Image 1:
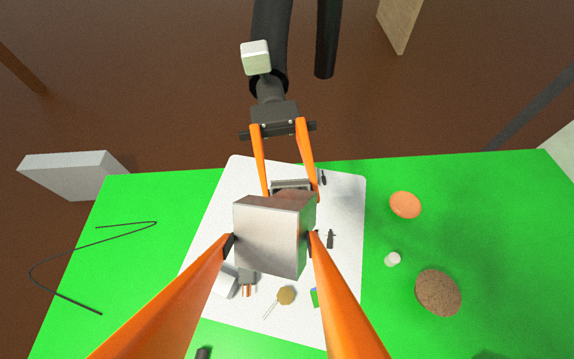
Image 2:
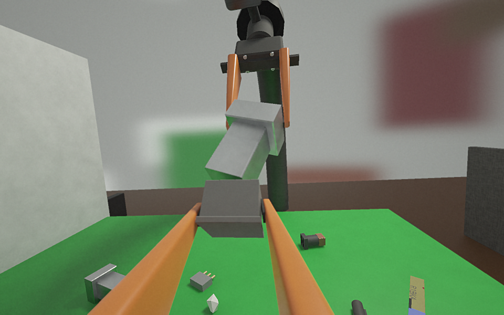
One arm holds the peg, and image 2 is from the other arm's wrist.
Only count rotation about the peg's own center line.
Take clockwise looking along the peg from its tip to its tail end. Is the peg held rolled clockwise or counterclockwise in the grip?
Counterclockwise
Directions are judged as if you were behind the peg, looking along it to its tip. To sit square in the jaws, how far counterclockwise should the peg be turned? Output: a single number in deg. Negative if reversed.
3
